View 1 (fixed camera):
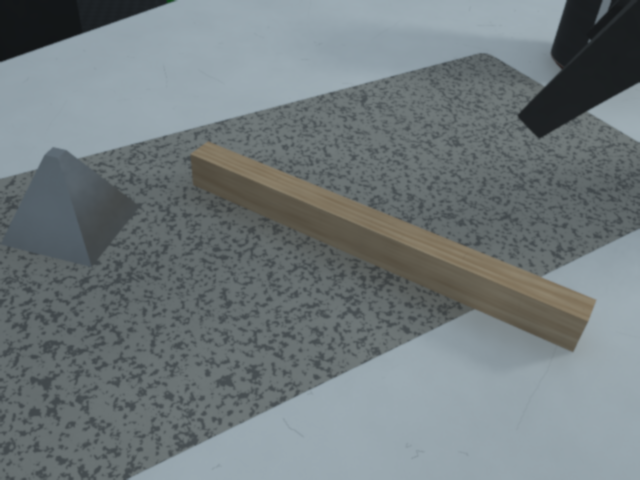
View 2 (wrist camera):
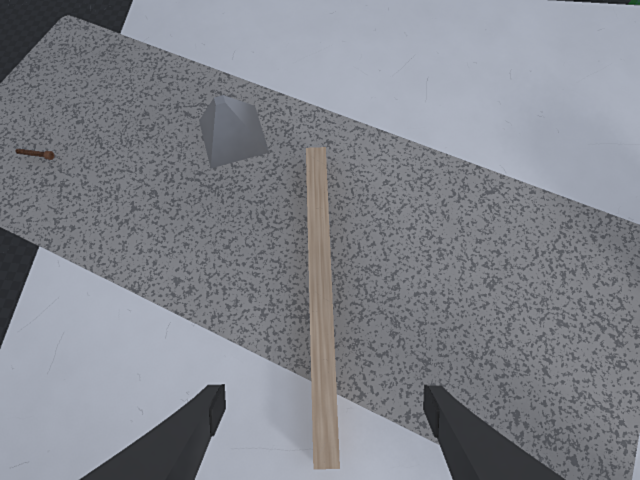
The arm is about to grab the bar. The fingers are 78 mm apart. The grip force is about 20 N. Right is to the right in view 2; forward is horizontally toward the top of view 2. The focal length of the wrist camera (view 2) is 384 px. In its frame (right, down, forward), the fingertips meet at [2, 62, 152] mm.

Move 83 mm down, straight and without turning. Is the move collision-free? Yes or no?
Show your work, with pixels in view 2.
Path of the gripper's tip: [323, 396] to [325, 391]
Height above the table: 125 mm to 42 mm
Nothing is in the way.
Answer: Yes
